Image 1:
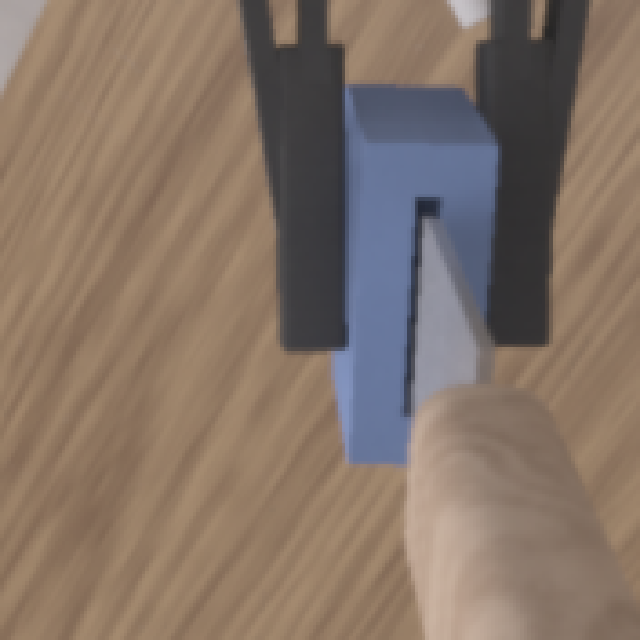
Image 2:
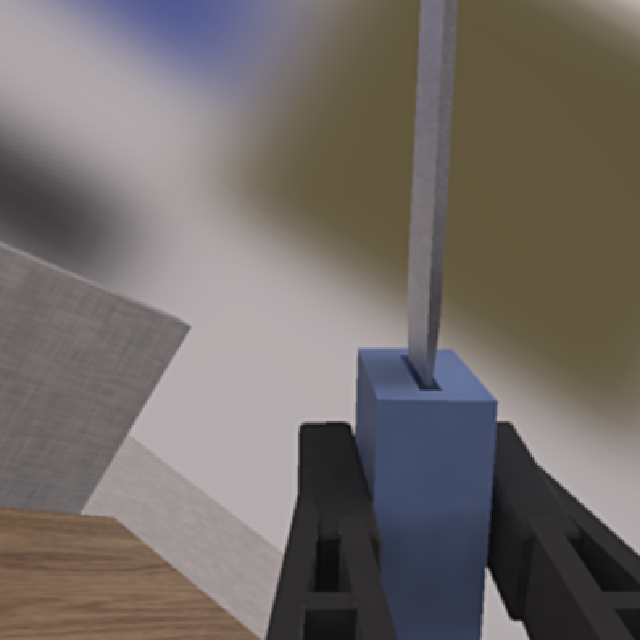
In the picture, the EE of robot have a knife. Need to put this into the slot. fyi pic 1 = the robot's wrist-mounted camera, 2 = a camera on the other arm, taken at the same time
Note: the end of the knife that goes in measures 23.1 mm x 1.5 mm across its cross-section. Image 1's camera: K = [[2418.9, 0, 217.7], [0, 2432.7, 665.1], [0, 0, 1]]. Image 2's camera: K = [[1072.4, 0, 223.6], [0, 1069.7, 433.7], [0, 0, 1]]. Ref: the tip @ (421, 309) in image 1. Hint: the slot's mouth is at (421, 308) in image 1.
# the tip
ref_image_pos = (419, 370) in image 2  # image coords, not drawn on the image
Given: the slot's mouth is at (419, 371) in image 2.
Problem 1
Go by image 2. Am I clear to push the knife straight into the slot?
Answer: Yes. It's lined up and straight, so guide it straight in.
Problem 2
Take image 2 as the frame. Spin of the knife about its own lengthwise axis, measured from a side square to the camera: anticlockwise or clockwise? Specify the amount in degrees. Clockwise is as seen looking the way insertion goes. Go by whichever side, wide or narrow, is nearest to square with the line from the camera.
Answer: 7 degrees anticlockwise
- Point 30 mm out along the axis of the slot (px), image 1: (446, 385)
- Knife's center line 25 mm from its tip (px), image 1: (442, 371)
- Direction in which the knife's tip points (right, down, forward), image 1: [0.00, -0.38, 0.92]
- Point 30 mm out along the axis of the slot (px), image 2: (430, 143)
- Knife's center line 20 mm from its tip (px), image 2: (426, 220)
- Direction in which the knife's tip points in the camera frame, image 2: [0.00, 0.97, 0.25]
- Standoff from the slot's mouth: 0.1 mm
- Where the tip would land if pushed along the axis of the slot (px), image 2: (419, 371)
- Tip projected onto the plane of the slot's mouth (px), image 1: (421, 308)
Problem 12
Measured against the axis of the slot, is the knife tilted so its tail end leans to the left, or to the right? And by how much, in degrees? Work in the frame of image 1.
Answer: 0 degrees
